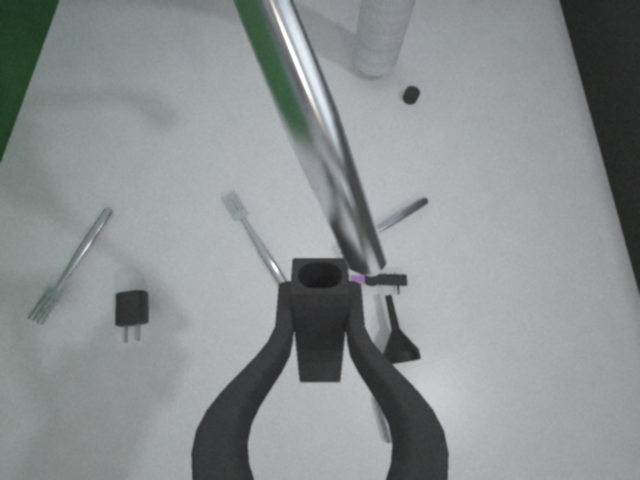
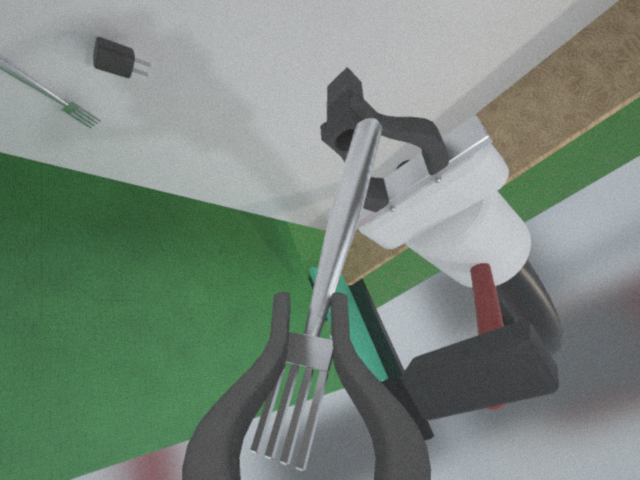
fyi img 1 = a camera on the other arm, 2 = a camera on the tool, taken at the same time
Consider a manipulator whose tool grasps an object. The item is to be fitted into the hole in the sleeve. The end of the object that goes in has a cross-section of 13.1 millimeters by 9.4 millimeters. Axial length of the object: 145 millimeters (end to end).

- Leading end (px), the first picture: (369, 268)
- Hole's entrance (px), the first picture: (320, 275)
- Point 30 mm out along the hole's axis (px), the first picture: (320, 201)
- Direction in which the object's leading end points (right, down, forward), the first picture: [0.34, 0.66, 0.67]
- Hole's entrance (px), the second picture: (347, 140)
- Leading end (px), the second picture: (370, 123)
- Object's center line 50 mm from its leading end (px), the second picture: (347, 205)
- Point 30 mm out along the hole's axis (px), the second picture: (349, 175)
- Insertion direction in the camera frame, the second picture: [0.02, -0.74, 0.68]
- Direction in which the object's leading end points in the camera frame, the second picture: [0.26, -0.85, 0.46]
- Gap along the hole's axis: 2.7 mm
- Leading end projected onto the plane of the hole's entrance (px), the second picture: (370, 120)
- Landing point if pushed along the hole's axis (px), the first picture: (368, 273)
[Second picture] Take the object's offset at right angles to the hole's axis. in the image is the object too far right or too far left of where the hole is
too far right
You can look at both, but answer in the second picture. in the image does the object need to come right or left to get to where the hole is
left
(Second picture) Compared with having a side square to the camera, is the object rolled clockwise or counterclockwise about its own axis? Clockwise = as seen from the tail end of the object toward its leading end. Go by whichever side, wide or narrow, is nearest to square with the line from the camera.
Counterclockwise
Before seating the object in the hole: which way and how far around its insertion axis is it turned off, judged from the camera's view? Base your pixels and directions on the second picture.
clockwise 27°
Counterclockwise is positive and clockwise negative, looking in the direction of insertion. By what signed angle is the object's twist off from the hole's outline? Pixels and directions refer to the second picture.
-27°
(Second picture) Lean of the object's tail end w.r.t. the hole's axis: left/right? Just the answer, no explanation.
Left
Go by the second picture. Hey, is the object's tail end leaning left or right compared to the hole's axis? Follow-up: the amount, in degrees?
Left, 16°
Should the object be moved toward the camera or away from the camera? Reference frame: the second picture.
away from the camera
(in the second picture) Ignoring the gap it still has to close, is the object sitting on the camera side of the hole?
Yes
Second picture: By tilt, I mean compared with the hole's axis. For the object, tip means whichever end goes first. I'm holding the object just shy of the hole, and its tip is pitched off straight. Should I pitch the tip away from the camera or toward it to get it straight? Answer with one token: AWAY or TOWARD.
AWAY
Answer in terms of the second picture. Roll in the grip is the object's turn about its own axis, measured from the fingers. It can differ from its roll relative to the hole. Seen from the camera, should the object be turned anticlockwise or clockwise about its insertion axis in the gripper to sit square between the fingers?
Clockwise
